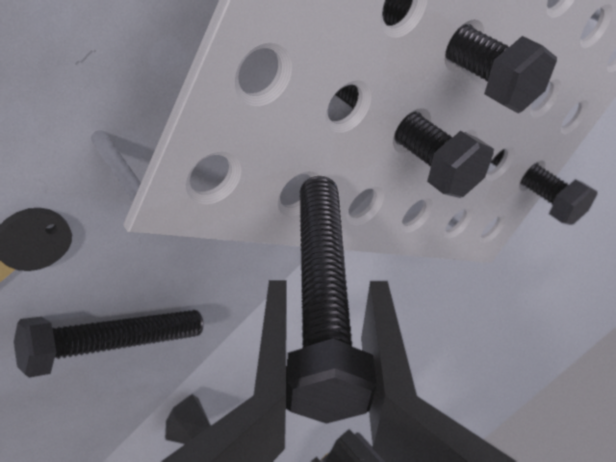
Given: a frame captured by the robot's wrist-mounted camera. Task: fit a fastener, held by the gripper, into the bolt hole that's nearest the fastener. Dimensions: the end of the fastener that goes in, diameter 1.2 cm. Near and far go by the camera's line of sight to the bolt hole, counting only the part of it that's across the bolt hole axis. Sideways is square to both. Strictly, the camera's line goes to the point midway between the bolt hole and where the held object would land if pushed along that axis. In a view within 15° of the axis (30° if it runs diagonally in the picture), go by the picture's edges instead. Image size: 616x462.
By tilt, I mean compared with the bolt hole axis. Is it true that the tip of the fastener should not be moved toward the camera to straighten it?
No
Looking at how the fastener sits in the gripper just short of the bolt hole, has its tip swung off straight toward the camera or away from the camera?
Its tip has swung 20.8° away from the camera.
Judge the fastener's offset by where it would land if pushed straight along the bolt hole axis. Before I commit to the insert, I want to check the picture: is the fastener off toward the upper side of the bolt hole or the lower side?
It's off toward the upper side in the picture.
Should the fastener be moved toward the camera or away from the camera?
away from the camera
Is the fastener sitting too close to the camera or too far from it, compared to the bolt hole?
Too close
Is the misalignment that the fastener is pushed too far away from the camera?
No
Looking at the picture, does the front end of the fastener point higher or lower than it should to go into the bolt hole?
higher
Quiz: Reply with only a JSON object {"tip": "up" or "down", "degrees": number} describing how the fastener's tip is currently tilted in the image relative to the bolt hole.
{"tip": "up", "degrees": 25.9}
